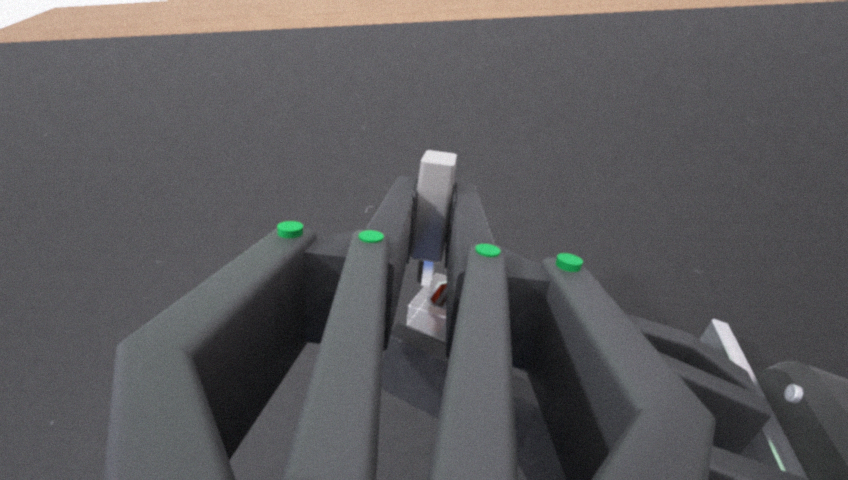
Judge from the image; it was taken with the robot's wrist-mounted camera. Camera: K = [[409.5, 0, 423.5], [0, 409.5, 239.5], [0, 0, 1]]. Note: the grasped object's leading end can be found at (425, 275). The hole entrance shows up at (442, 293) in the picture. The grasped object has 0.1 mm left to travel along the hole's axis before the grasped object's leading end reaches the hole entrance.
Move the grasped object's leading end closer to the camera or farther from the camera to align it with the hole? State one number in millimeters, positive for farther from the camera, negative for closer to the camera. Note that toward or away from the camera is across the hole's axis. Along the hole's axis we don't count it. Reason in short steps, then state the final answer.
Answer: Tip at (425, 275), hole at (442, 293)
Gap along the axis ≈ 0.1 mm
Pushed straight in, it lands at (425, 275)
Its miss has a component of 15.3 px farther from the camera
Scale that way ≈ 1.61 px/mm
Offset = 15.3 / 1.61 = 9.5 mm
=> -9.5
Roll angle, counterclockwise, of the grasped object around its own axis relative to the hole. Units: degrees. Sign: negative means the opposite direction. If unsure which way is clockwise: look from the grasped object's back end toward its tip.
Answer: 14
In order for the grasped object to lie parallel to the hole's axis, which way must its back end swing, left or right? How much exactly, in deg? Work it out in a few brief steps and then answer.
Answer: Tip at (425, 275)
30 mm back along its center line: (436, 186)
If it were straight, that would be at (436, 186)
The difference has a component of 0.0 px left
At about 3.39 px/mm, that's 0.0 / 3.39 = 0.0 mm
Its back end leans asin(0.0 / 30) = 0° that way
=> 0 degrees
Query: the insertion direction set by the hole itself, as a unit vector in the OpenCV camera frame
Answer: [-0.10, 0.91, 0.41]
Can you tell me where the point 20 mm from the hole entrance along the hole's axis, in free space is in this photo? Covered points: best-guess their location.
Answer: (451, 233)
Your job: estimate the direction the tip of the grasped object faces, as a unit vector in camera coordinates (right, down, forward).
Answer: [-0.10, 0.91, 0.41]
